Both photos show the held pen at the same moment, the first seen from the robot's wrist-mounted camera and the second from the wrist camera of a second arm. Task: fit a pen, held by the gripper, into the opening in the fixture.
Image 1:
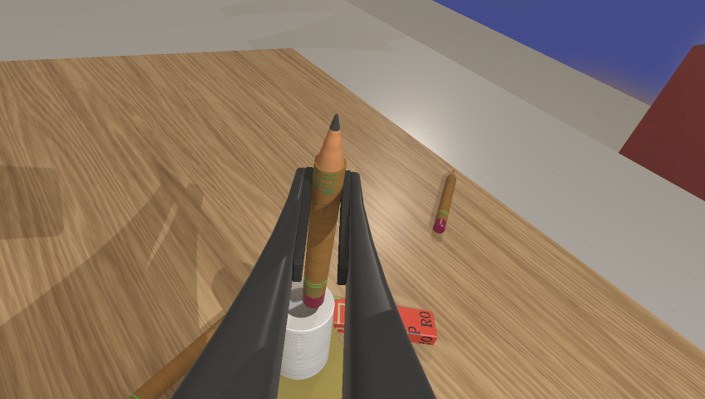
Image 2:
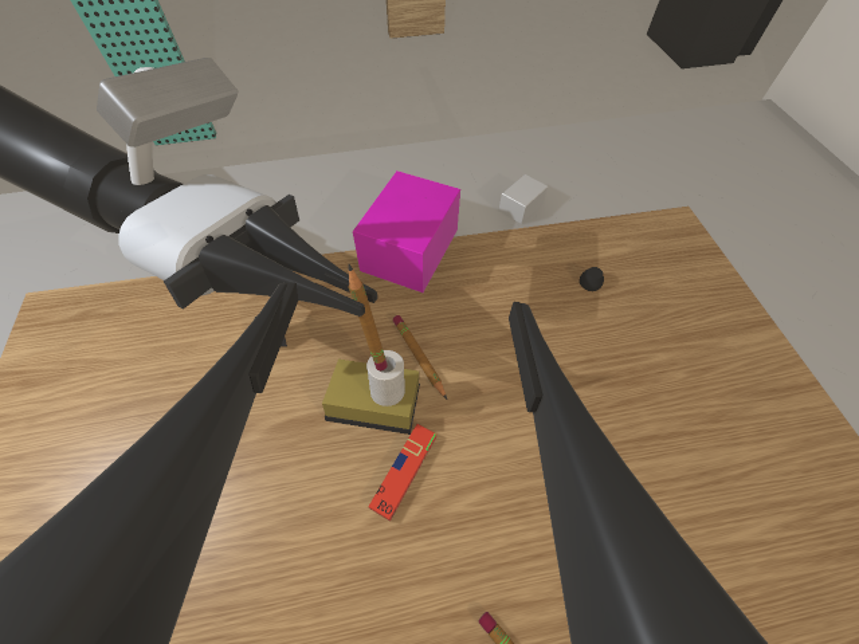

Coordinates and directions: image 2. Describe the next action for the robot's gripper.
Tilt the pen's back end 8° right and 4° toward the camera, pivoting on its leading end. Move the pen 2.8 mm right and 3.6 mm away from the camera. Then guide it straight in.
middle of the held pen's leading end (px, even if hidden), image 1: x=313, y=299
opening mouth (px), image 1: x=301, y=302
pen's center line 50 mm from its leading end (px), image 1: x=322, y=222
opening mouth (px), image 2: x=385, y=364
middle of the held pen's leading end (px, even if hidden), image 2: x=381, y=366
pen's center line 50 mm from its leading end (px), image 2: x=366, y=317
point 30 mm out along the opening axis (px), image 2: x=383, y=338
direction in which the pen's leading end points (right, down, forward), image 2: [0.12, 0.69, 0.71]
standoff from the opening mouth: 2.4 mm
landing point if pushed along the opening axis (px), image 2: x=382, y=368
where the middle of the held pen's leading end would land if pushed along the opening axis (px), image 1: x=312, y=303
